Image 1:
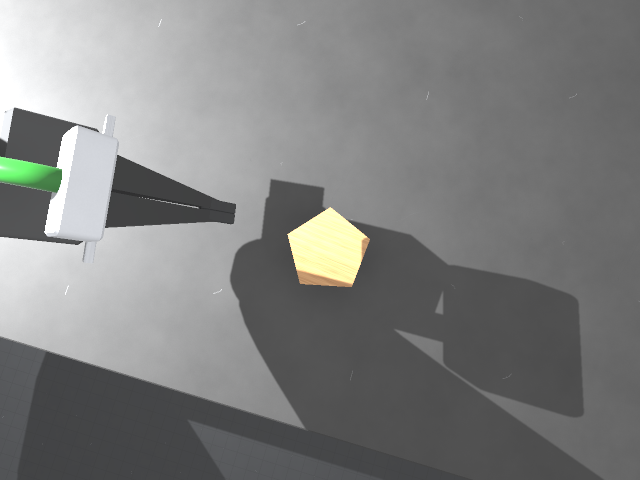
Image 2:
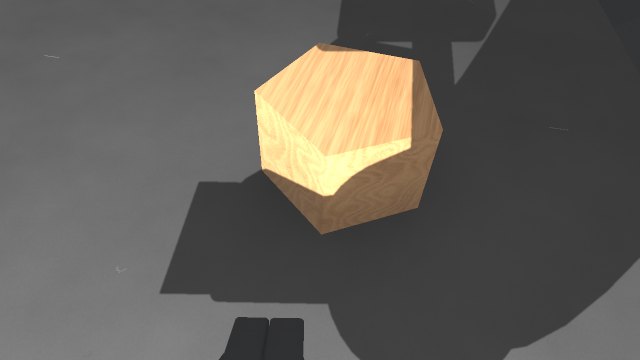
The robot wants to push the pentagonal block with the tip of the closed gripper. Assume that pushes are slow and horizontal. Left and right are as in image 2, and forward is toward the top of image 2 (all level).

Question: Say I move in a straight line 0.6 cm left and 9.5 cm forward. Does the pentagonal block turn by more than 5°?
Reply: Yes.

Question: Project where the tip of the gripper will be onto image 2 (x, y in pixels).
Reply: (273, 109)

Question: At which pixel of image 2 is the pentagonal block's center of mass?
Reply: (347, 134)
